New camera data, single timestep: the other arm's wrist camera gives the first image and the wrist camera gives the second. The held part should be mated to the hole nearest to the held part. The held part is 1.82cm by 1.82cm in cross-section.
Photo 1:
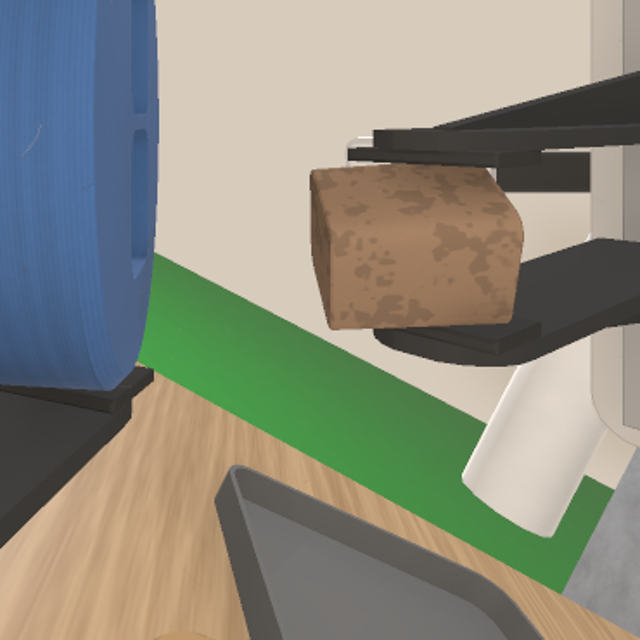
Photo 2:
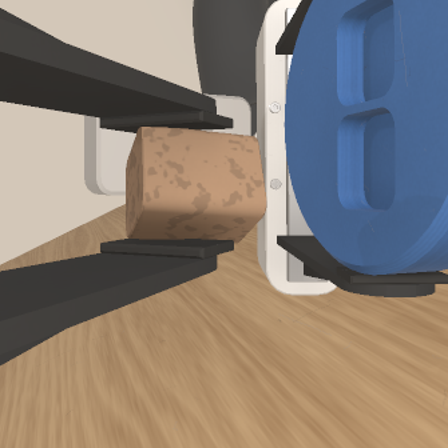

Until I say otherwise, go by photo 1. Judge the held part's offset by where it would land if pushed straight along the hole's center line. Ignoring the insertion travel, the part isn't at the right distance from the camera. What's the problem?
It's too close to the camera.

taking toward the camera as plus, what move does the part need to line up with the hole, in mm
-1.6 mm

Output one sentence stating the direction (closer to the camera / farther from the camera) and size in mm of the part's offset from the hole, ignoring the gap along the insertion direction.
The part is 1.6 mm closer to the camera.

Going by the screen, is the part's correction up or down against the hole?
The correction is up on the screen.

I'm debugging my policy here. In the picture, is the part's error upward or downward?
Downward

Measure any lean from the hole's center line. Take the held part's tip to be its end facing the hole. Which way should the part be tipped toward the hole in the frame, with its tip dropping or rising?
rising

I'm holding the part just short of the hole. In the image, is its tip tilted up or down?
Down

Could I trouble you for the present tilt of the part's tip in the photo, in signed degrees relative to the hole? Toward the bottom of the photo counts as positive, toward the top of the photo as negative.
+5°
